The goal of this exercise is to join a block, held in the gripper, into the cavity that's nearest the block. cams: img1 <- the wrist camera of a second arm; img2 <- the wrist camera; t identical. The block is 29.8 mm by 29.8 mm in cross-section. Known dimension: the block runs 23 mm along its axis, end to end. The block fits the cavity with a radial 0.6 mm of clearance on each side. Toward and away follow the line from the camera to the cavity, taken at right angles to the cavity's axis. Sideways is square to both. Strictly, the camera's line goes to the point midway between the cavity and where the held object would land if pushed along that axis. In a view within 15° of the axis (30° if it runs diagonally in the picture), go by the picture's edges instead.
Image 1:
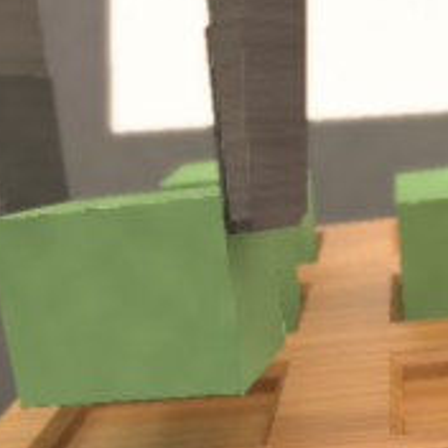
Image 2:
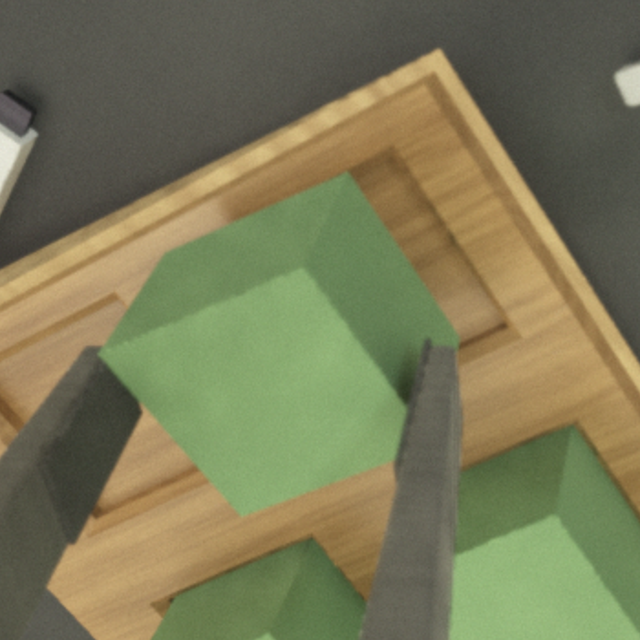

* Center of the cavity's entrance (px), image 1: (163,409)
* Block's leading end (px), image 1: (162,374)
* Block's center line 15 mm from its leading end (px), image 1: (146,264)
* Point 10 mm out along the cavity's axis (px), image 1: (150,343)
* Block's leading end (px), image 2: (315,295)
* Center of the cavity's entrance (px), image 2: (362,293)
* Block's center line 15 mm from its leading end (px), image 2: (288,359)
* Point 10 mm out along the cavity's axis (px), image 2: (342,327)
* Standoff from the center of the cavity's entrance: 7.0 mm
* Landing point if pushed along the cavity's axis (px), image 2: (330,272)
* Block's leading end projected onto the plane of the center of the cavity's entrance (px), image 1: (171,420)
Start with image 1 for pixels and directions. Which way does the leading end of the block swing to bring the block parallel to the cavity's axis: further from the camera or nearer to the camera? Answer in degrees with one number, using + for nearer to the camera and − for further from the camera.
-6
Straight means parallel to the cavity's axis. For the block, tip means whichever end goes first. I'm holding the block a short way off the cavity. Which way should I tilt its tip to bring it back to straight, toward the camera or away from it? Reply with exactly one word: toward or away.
away
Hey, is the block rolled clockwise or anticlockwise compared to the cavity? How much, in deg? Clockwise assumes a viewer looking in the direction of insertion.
4° clockwise
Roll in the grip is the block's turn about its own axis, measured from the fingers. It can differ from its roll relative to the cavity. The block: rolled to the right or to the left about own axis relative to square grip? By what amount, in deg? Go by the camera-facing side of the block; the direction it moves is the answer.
25° right
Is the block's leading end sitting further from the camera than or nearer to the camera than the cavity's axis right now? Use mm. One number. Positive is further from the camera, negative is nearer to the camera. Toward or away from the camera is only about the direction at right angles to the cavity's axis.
-5.4
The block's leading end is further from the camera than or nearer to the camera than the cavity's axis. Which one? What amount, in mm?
5.4 mm nearer
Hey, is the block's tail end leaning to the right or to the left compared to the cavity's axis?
Right
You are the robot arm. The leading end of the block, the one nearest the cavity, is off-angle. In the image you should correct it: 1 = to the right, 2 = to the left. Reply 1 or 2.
1
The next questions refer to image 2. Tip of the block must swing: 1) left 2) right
2
